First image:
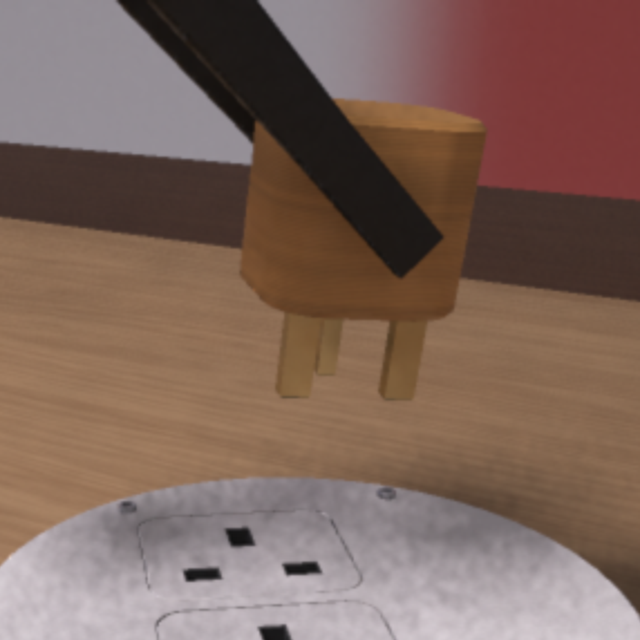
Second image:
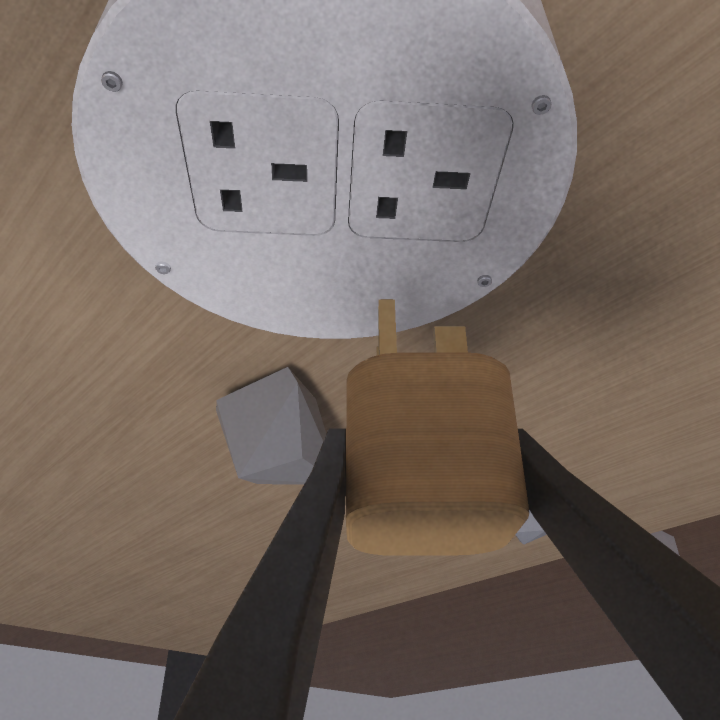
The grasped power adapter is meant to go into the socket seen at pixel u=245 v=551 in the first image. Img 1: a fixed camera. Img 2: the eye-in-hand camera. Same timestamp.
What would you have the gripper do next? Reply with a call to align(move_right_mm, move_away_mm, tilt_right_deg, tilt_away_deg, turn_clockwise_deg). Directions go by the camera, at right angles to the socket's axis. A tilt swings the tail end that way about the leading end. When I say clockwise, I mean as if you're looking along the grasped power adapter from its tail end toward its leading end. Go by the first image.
align(-17.1, -2.7, -5, -2, 3)
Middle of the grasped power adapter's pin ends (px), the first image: [330, 382]
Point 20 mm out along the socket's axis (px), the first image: [247, 469]
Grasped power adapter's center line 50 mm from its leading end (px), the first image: [366, 133]
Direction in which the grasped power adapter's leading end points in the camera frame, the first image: [-0.08, 0.90, 0.43]
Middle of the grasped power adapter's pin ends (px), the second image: [420, 329]
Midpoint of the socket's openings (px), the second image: [424, 179]
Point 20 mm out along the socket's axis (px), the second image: [429, 229]
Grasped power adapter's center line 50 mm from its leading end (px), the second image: [432, 515]
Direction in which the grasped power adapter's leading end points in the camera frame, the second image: [-0.01, -0.86, 0.50]
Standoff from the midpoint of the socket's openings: 40 mm
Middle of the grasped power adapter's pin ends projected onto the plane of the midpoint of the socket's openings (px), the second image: [413, 225]
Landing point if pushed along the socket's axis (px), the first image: [321, 549]
